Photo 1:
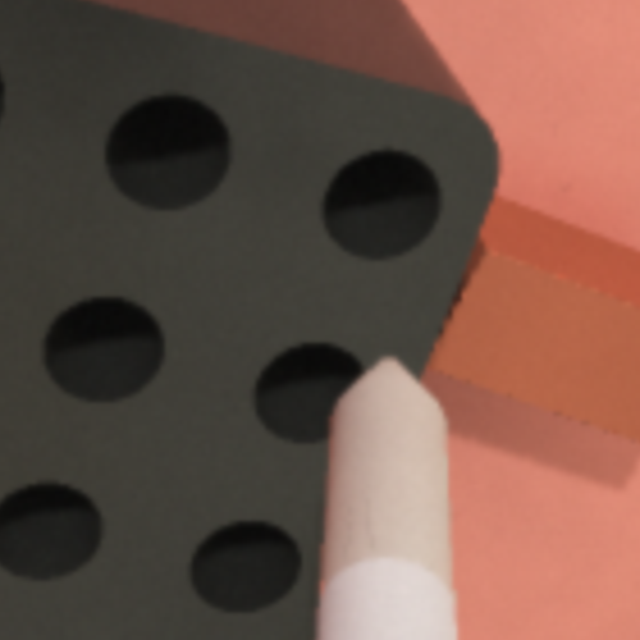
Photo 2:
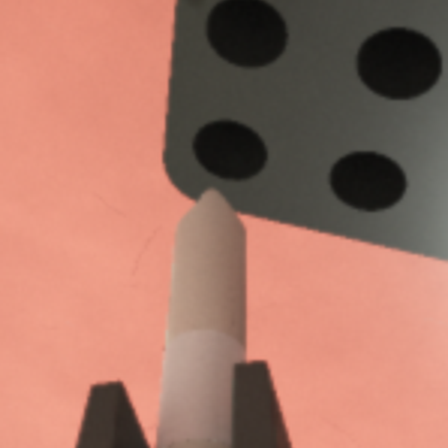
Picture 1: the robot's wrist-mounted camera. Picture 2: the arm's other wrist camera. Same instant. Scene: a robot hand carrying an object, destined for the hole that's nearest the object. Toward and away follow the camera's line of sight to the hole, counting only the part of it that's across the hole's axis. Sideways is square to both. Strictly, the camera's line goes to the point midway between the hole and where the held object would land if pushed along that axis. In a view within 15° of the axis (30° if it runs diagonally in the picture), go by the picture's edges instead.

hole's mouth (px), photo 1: x=382, y=205
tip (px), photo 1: x=388, y=370
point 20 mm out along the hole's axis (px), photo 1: x=415, y=276
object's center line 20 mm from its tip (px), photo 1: x=387, y=473
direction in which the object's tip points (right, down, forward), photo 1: [0.04, -0.39, 0.92]
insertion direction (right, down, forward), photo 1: [-0.17, -0.36, 0.92]
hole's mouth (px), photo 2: x=229, y=151
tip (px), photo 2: x=212, y=196
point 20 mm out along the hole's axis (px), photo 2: x=208, y=213
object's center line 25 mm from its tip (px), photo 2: x=208, y=287
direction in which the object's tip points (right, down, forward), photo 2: [0.04, -0.61, 0.79]
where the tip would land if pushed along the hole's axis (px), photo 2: x=241, y=114
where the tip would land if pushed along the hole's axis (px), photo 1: x=348, y=269

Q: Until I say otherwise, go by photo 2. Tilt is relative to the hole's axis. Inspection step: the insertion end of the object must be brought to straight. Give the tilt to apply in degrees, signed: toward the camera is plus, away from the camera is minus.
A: 7°

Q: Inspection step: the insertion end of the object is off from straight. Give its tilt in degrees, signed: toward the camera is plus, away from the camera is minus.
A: -7°

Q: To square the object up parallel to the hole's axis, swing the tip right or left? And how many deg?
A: 10 degrees right

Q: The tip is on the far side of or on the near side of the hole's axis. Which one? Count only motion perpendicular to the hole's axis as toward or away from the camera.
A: near side

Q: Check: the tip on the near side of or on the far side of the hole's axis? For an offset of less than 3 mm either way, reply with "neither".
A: near side

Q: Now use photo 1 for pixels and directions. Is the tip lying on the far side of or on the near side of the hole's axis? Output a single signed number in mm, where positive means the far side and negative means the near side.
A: 7

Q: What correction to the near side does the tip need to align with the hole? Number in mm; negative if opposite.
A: 7
